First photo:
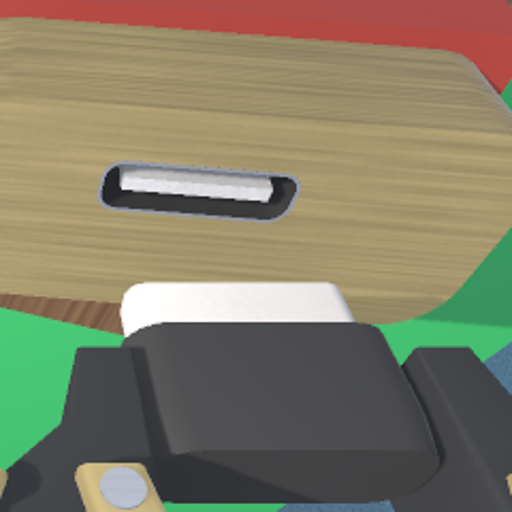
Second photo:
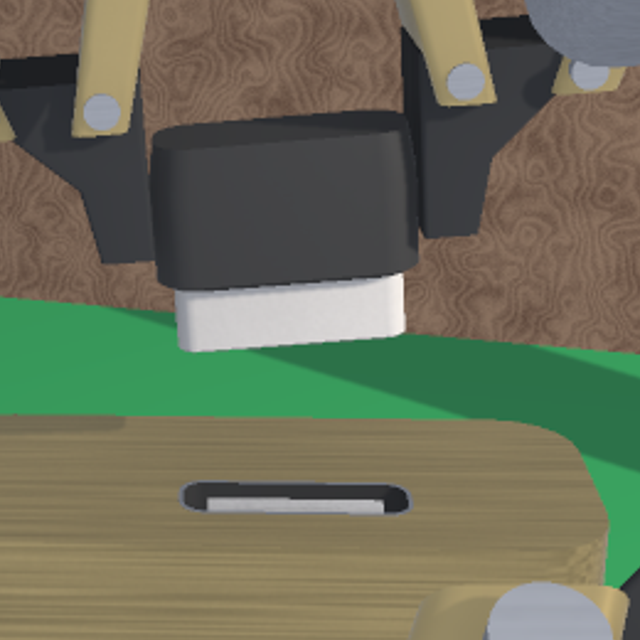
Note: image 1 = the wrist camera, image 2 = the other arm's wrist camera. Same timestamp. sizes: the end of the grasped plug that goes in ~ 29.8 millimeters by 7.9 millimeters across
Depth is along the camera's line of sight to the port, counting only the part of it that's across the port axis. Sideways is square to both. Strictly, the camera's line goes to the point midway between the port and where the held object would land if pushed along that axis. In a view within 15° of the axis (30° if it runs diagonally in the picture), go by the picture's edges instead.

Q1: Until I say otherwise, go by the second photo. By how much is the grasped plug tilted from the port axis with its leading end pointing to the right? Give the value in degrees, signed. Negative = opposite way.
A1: 4.6
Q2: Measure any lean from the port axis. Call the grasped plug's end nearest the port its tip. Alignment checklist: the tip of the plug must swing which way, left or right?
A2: left
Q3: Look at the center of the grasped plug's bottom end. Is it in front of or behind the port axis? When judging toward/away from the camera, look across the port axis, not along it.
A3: behind
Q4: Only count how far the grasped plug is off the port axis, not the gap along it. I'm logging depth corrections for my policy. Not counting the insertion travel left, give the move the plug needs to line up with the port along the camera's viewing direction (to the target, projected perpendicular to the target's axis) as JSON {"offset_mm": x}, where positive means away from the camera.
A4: {"offset_mm": -0.9}
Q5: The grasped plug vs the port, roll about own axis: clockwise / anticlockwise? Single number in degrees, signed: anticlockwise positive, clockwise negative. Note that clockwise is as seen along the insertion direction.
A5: 2.3
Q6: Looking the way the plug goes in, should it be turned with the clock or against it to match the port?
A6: With it
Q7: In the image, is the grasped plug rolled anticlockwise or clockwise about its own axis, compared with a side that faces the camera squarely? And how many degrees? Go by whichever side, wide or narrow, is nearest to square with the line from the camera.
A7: anticlockwise, 4.1 degrees
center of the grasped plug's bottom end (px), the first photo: x=227, y=301
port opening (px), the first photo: x=197, y=192
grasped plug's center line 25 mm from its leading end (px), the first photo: x=279, y=454
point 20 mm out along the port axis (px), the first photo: x=216, y=278
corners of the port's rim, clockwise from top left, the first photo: x=108, y=162, x=303, y=178, x=281, y=221, x=97, y=205
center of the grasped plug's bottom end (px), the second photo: x=290, y=334
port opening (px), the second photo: x=295, y=497
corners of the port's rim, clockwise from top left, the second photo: x=183, y=482, x=404, y=485, x=411, y=513, x=183, y=510
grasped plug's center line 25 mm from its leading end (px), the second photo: x=280, y=153
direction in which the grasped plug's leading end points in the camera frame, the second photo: [0.09, 0.94, 0.33]
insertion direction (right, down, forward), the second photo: [0.01, 0.94, 0.34]
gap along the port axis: 23.5 mm
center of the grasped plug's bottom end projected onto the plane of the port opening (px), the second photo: x=285, y=494
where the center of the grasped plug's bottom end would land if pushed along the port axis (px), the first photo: x=203, y=198
